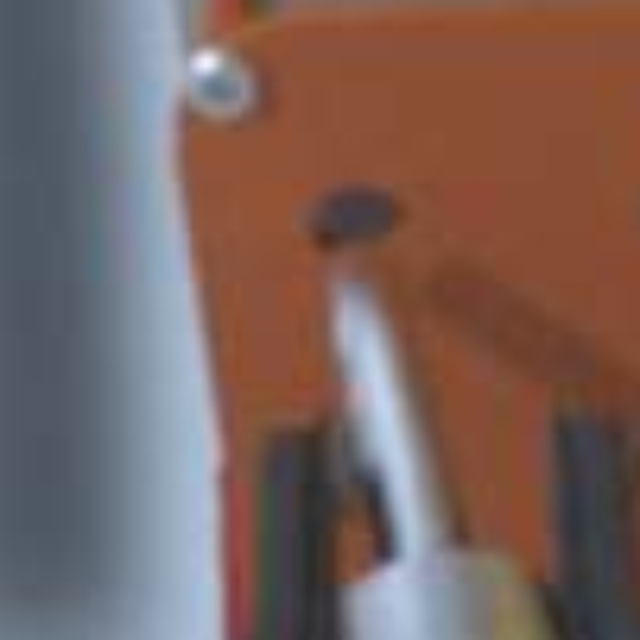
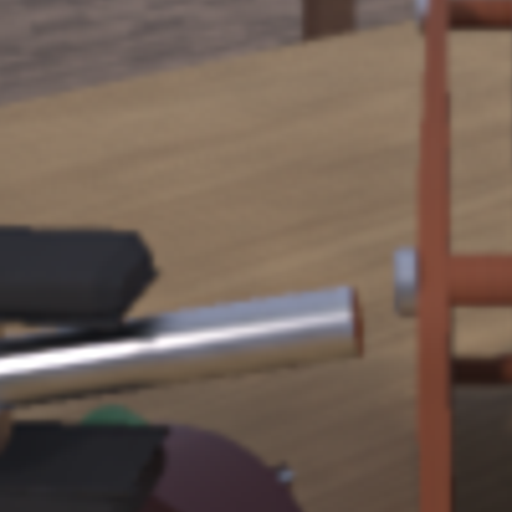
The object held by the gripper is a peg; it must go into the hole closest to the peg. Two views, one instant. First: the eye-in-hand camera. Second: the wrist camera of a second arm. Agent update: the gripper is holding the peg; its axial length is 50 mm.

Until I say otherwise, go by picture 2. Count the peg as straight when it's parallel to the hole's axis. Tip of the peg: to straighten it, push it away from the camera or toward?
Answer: Away

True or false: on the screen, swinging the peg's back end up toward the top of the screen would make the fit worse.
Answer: False
